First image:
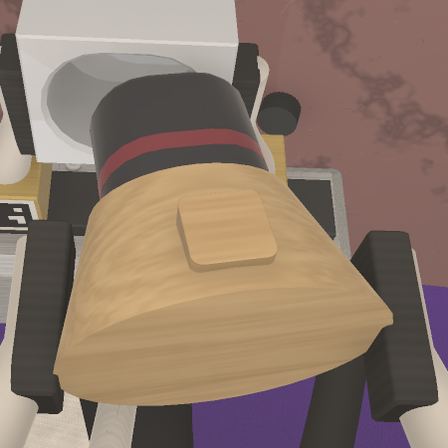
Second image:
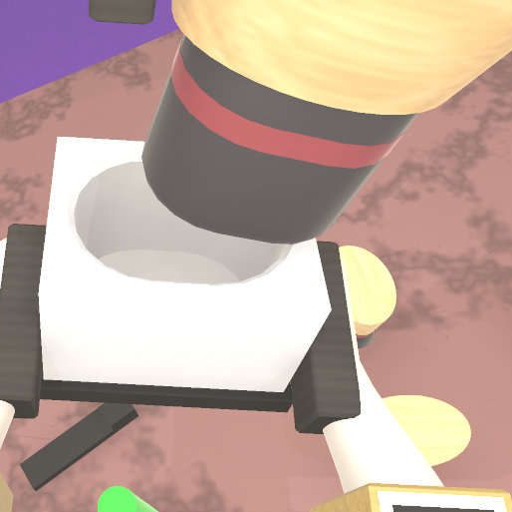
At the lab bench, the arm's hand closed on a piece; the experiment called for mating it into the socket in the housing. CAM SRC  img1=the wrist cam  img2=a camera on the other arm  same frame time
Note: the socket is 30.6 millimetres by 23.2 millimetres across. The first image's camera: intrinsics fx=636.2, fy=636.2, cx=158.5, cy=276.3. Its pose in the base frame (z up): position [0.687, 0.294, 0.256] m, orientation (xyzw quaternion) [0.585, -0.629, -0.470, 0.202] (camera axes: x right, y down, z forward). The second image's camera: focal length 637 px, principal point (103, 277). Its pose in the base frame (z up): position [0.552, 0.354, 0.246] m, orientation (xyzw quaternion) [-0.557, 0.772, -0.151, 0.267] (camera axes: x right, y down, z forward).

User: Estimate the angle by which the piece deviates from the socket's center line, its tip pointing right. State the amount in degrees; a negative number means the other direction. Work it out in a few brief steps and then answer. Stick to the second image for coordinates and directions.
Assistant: Tip at (237, 183)
20 mm back along its center line: (304, 61)
If it were straight, that would be at (275, 57)
The difference has a component of 30.6 px right
At about 8.91 px/mm, that's 30.6 / 8.91 = 3.4 mm
Its rear end leans asin(3.4 / 20) = 10° that way, so its tip points left
Answer: -10
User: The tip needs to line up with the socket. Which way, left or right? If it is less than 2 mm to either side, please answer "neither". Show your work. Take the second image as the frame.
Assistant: Tip at (237, 183), socket at (181, 212)
Gap along the axis ≈ 4.3 mm
Pushed straight in, it lands at (231, 205)
Its miss has a component of 46.6 px right
Scale that way ≈ 7.03 px/mm
Offset = 46.6 / 7.03 = 6.6 mm
Answer: left
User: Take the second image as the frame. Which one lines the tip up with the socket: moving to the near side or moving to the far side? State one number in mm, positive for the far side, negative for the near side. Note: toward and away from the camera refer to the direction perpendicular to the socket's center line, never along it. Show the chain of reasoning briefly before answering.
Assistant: The second image: tip at (237, 183), socket at (181, 212)
The first image: tip at (166, 118), socket at (127, 110)
Let g be the gap along the axis, d the offset away from the second image's camera, and s the offset to the right in the second image
s ≈ 6.6 mm
In the second image it looks 5.4 mm out along the axis: 0.69 g + 0.72 d - 0.04 s = 5.4
In the first image it looks 1.0 mm out along the axis: 0.66 g - 0.74 d + 0.15 s = 1.0
Solving: g = 4.3 mm, d = 3.8 mm
Answer: -3.8
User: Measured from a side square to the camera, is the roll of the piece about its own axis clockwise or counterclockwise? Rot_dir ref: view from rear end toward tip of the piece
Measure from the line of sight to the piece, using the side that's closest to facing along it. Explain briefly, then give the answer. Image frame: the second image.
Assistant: Across its tip, its midline runs from (145, 165) to (325, 201)
Square to the camera, that would run from (153, 140) to (324, 229)
So it's rolled about 25° counterclockwise
Answer: counterclockwise
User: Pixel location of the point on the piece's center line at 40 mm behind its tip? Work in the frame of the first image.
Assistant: (213, 304)
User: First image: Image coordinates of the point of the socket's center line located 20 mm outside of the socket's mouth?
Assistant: (123, 189)
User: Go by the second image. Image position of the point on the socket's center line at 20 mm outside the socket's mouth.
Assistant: (205, 95)
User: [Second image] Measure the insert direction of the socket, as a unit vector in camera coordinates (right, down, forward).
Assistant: [-0.05, 0.60, 0.80]
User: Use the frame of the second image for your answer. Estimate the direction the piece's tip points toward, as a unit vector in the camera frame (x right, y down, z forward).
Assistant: [-0.22, 0.59, 0.78]
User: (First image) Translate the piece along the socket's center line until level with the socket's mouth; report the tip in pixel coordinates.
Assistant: (166, 103)
